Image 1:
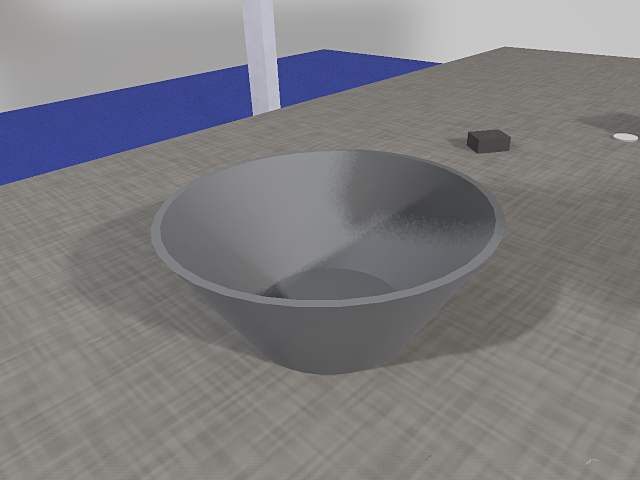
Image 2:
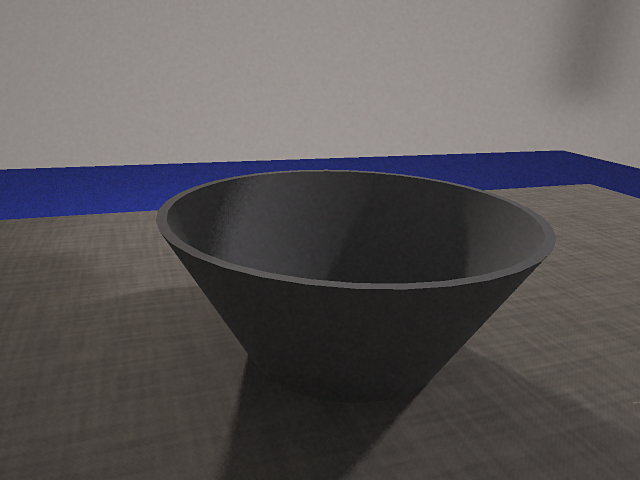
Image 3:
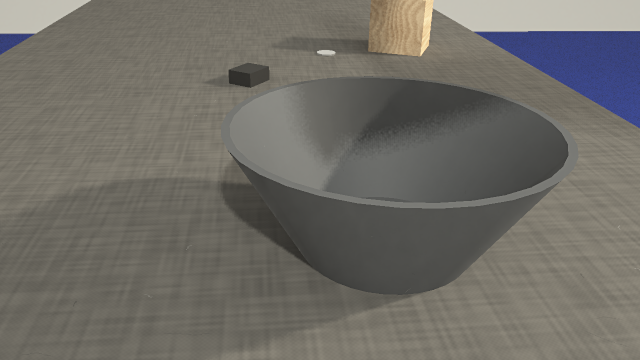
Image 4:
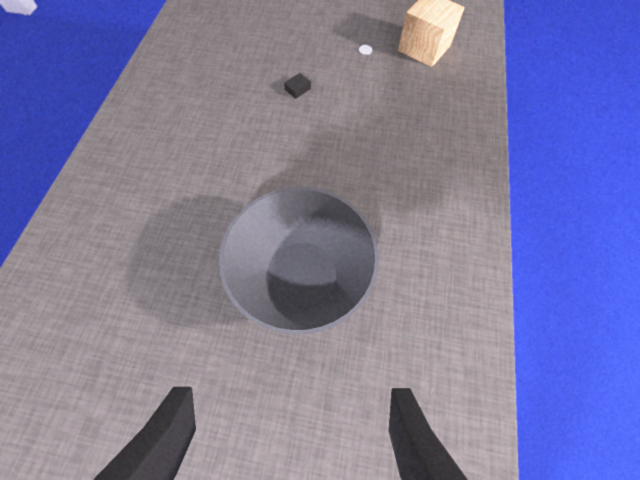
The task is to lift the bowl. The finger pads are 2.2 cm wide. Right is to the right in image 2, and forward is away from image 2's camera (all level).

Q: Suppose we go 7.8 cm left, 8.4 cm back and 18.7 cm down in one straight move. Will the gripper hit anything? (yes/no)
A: yes
